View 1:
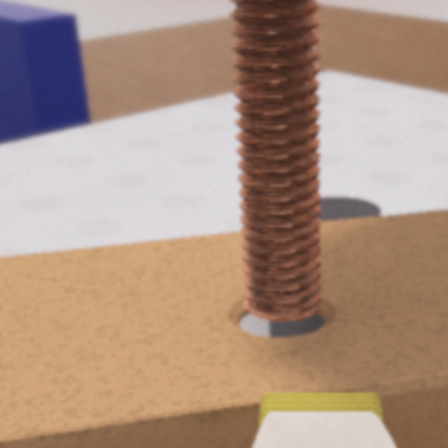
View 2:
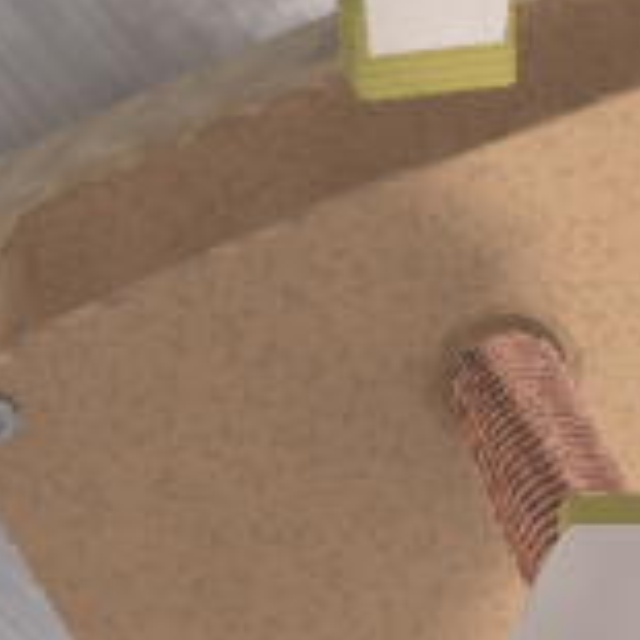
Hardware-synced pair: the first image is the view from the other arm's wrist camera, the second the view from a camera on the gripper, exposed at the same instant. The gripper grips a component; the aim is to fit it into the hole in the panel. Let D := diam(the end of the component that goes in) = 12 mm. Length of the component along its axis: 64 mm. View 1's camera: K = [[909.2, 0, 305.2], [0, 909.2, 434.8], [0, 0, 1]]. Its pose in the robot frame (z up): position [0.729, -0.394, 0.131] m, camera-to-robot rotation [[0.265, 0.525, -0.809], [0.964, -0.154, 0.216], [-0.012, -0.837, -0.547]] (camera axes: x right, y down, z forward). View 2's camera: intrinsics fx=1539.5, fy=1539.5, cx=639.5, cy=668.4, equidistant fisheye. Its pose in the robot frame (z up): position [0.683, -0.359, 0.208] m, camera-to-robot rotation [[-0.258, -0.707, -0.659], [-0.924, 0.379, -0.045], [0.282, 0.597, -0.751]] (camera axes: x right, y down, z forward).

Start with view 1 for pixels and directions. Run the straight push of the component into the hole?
Yes. It's lined up and straight, so guide it straight in.
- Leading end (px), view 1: (282, 305)
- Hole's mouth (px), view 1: (281, 312)
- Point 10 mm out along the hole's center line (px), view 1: (280, 250)
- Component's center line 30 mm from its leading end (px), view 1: (277, 101)
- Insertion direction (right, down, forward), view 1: [0.01, 0.84, 0.55]
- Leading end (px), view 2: (506, 382)
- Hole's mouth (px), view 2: (505, 378)
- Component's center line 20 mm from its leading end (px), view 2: (552, 480)
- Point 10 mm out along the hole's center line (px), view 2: (526, 423)
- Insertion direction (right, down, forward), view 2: [-0.28, -0.60, 0.75]
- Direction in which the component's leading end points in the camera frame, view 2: [-0.28, -0.60, 0.75]
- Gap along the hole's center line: 1.3 mm
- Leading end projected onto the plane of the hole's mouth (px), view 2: (503, 376)
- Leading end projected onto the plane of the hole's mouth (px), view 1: (282, 313)
